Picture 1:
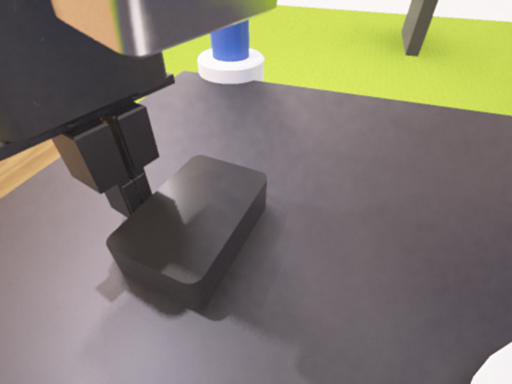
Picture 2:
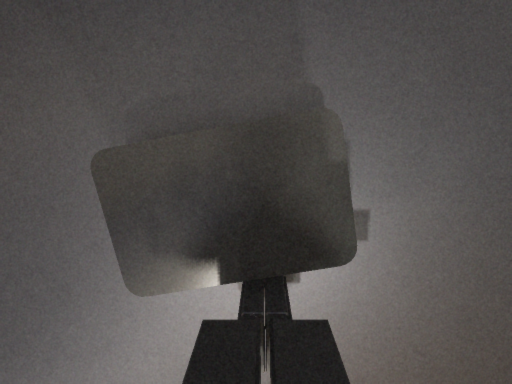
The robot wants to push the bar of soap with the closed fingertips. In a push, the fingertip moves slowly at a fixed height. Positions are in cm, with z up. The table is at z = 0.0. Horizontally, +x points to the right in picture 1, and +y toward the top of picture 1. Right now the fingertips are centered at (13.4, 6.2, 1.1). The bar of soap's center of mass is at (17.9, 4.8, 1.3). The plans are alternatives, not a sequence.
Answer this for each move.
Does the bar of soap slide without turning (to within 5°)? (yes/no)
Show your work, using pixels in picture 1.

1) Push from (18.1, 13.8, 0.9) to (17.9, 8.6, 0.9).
Center of mass: (198, 220)
Path: (216, 145) to (207, 185)
Looking along the push, its line passes 0.1 cm right of the center of mass.
That leaves almost no lever to turn it.
Answer: yes

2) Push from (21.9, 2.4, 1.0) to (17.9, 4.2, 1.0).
Center of mass: (198, 220)
Path: (262, 256) to (197, 231)
Looking along the push, its line passes 0.6 cm left of the center of mass.
Pushing on the left turns it clockwise.
Answer: no
